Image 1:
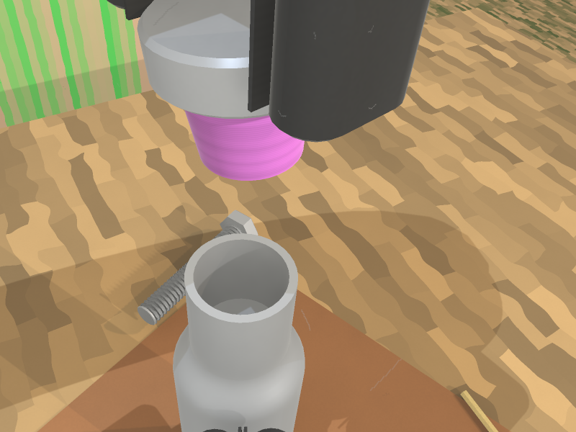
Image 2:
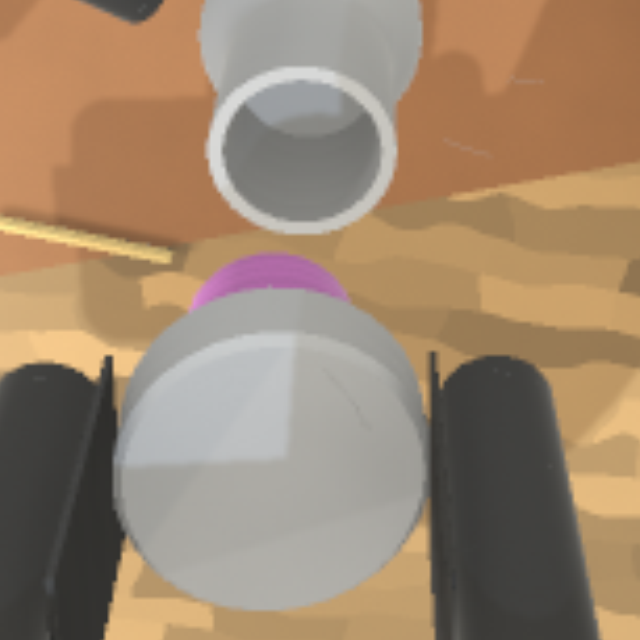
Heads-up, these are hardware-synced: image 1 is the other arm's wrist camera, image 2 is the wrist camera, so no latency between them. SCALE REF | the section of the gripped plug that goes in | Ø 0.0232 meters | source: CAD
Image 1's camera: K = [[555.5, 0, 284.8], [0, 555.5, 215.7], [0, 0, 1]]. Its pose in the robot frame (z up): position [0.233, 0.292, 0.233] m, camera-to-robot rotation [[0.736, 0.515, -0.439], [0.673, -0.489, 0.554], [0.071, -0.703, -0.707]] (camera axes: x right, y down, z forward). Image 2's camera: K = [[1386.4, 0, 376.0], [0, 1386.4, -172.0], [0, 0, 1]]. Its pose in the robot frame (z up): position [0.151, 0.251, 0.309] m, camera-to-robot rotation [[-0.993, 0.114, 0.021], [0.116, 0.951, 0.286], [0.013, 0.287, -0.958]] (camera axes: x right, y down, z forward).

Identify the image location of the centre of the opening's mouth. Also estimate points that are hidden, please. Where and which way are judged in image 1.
(241, 274)

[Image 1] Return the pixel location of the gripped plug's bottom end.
(251, 146)

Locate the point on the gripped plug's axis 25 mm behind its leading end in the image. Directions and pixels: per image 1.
(240, 22)

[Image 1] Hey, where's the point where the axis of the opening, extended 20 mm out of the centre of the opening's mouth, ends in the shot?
(243, 218)

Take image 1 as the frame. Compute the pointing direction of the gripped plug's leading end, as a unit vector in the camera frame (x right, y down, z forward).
[0.03, 0.71, 0.70]

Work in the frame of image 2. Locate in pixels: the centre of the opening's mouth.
(302, 152)

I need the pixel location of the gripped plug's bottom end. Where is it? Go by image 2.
(270, 328)

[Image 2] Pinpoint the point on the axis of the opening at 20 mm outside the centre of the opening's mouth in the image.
(296, 228)

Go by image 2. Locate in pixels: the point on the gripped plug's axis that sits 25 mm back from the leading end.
(273, 468)

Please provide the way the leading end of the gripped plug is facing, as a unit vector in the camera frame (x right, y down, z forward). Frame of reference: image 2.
[-0.09, -0.22, 0.97]

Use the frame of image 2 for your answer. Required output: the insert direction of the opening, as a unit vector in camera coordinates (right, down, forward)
[-0.01, -0.29, 0.96]

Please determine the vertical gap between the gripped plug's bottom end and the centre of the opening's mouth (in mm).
41.6 mm

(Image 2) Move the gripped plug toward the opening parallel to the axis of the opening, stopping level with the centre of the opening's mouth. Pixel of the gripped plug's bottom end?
(287, 151)

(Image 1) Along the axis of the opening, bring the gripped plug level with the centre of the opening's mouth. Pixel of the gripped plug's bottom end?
(246, 280)

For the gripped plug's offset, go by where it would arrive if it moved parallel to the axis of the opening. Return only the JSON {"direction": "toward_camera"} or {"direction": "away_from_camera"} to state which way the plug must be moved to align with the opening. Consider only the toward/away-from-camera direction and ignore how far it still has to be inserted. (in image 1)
{"direction": "away_from_camera"}

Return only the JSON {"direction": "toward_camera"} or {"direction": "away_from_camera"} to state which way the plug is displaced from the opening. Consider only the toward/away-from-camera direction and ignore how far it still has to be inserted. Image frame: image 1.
{"direction": "toward_camera"}

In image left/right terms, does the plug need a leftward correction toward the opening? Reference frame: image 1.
Yes
